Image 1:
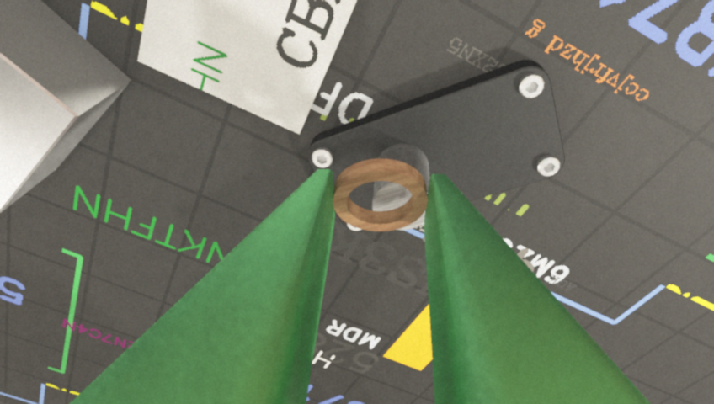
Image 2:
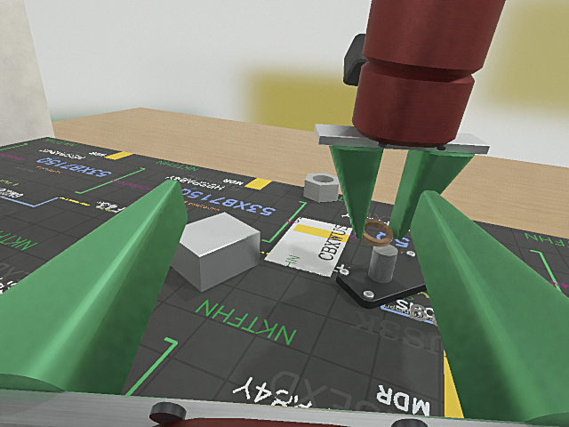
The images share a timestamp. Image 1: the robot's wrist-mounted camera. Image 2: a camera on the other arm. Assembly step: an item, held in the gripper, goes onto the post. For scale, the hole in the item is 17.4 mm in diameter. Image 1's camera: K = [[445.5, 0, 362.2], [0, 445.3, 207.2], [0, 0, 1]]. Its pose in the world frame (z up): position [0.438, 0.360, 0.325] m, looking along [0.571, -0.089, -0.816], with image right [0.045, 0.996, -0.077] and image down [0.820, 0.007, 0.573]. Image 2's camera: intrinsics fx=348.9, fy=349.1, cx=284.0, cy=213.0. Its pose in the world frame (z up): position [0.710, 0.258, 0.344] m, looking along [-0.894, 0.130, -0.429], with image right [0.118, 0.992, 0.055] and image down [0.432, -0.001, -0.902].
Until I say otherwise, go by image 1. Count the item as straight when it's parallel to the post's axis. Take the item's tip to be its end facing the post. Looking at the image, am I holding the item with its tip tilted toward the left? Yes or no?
Yes

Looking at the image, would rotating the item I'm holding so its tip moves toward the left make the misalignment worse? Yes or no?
Yes

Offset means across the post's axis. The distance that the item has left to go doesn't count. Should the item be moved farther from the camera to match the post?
Yes

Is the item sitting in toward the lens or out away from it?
in

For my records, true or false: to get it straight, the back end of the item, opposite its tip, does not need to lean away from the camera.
True

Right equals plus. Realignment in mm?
6 mm

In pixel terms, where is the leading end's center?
(380, 190)

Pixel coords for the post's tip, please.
(402, 206)

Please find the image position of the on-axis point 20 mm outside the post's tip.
(401, 252)

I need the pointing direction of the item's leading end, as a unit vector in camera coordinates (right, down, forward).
[0.01, -0.78, 0.63]

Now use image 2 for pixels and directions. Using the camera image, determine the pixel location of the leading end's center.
(374, 234)

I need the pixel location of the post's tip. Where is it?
(385, 249)

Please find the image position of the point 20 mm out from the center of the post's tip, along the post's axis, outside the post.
(390, 223)

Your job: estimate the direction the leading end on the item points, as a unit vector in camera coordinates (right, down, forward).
[-0.13, 0.74, 0.65]

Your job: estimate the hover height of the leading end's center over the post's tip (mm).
6 mm

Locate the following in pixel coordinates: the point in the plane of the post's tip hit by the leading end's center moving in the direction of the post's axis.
(372, 242)

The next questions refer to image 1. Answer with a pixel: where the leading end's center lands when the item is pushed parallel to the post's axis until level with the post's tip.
(381, 178)

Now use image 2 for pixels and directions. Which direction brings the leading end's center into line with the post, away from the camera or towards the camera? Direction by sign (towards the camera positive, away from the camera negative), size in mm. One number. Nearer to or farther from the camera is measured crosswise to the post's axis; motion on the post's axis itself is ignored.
+6

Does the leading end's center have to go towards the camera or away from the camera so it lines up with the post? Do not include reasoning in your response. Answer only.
towards
